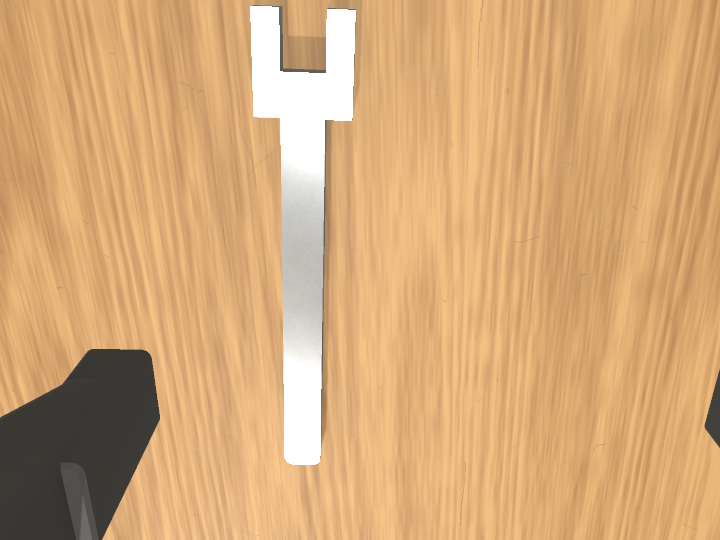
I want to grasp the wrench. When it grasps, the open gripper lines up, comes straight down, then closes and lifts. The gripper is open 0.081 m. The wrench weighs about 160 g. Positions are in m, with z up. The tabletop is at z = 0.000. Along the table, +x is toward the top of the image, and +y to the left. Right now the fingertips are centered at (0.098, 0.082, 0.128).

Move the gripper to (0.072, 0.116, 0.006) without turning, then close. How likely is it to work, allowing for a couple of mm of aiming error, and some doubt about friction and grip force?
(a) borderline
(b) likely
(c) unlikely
a
